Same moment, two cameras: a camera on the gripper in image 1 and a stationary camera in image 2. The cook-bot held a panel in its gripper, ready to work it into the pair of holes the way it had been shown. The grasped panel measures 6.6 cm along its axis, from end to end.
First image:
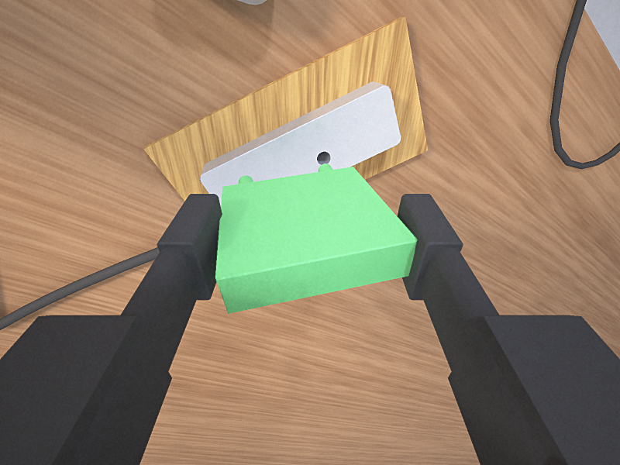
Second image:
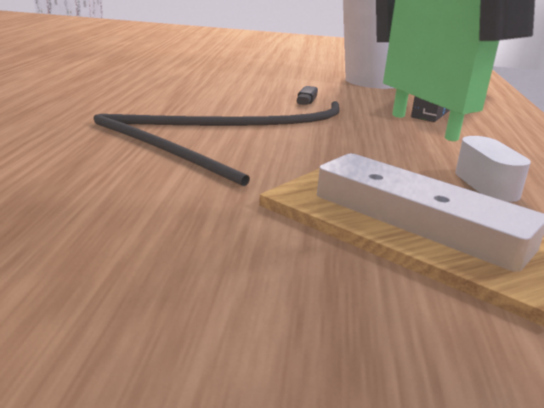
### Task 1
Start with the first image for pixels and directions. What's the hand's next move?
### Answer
Twist the panel 19° anticlockwise, as seen from its tail end. Move the panel 4 mm to the right and 11 mm further from the camera. Then slide it straight in.

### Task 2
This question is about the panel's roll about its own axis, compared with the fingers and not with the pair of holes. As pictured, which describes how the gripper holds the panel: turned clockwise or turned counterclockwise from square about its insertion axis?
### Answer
It's held turned counterclockwise from square.

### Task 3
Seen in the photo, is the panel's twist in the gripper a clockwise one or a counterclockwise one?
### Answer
It's a counterclockwise twist.

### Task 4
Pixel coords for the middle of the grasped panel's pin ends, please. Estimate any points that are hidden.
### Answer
(286, 175)

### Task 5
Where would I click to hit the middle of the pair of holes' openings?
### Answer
(294, 172)

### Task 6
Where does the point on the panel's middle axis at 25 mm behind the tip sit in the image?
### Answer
(295, 202)

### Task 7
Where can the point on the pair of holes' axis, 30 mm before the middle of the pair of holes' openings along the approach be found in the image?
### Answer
(303, 197)

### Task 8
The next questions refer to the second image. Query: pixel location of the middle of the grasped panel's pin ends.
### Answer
(423, 127)

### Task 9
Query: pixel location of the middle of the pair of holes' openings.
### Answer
(407, 187)

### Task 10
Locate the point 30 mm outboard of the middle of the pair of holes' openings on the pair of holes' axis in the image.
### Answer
(418, 128)

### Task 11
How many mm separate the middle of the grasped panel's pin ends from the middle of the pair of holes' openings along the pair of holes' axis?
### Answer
27 mm

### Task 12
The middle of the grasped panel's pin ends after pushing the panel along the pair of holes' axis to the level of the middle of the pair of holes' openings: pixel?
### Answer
(413, 179)

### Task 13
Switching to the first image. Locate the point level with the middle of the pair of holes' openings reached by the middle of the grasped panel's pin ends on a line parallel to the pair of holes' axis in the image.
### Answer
(280, 155)

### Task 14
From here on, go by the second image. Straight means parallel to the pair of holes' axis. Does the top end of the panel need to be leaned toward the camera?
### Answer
No

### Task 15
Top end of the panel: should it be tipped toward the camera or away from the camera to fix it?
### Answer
away
